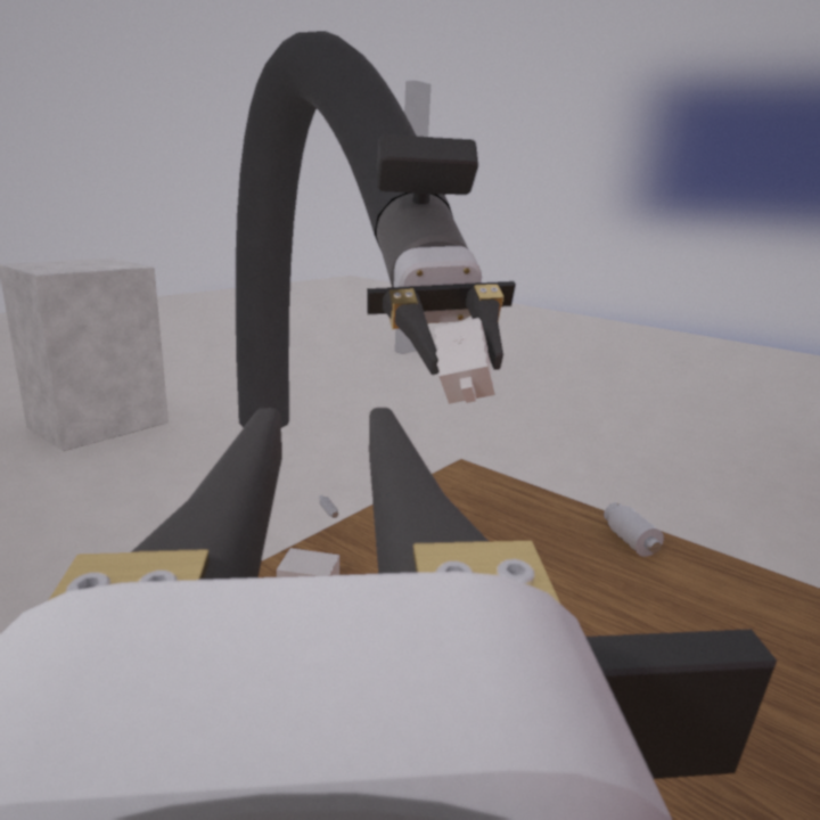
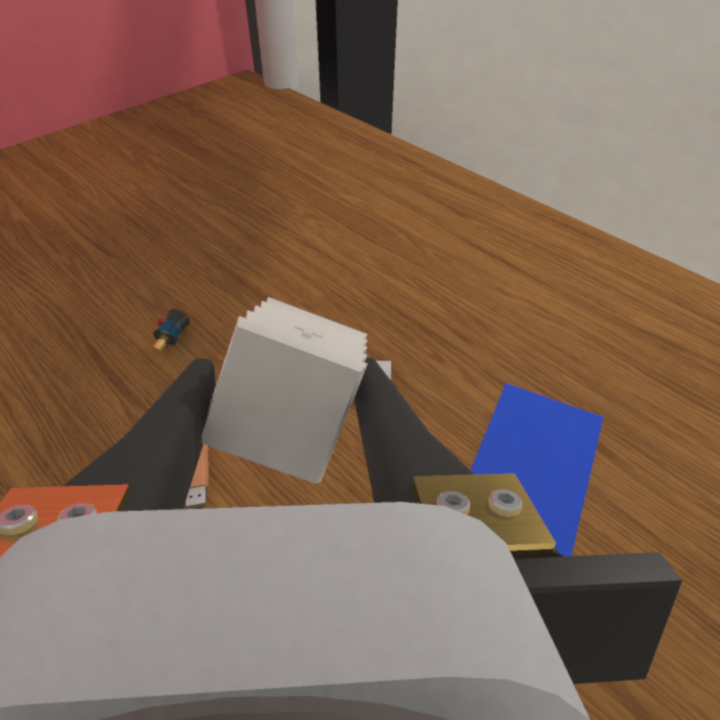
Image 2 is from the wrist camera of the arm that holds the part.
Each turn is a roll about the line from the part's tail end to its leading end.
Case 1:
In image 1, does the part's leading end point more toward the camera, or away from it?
toward
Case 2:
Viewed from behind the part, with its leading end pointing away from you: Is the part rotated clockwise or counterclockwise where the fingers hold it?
clockwise
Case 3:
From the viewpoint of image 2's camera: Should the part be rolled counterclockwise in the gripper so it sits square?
yes
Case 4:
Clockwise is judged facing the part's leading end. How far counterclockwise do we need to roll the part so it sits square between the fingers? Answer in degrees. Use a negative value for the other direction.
-20
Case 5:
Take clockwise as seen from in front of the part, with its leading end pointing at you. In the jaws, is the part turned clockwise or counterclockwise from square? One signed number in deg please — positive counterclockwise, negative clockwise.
20
